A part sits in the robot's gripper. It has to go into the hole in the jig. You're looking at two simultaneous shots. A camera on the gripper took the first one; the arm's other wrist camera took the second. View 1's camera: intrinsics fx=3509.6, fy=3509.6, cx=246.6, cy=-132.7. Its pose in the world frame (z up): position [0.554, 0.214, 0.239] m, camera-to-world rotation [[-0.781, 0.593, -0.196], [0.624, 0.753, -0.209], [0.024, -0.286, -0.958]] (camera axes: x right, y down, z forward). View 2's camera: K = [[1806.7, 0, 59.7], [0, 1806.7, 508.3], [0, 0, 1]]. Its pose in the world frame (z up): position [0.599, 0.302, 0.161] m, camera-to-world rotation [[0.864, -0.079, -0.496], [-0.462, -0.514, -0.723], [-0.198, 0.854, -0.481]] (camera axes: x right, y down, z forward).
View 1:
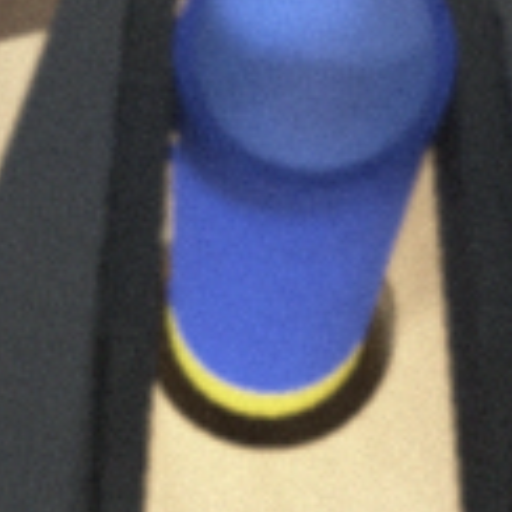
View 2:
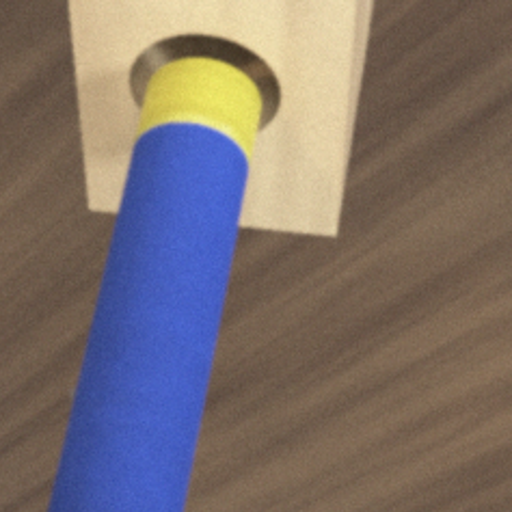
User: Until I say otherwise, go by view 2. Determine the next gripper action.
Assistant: It's lined up and straight, so slide it straight in.
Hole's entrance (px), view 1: (268,322)
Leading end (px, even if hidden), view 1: (266,320)
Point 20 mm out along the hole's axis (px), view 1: (280,258)
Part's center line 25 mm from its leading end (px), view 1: (281,238)
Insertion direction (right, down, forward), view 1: [-0.02, 0.29, 0.96]
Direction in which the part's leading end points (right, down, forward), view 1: [-0.02, 0.29, 0.96]
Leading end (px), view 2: (205,92)
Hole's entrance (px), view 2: (204,90)
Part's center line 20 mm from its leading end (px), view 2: (169,258)
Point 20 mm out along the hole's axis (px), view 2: (168,256)
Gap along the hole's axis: 0.2 mm
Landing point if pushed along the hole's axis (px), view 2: (205,91)
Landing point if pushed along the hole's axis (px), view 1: (266,320)
